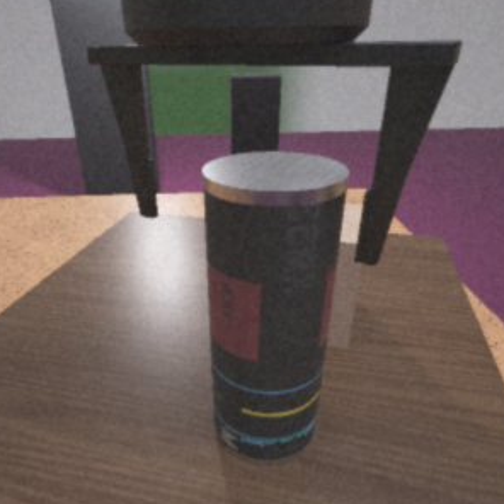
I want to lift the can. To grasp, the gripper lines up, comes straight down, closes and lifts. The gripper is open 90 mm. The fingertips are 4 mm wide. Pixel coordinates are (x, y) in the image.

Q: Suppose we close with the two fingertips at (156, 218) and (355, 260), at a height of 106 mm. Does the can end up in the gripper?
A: Yes.
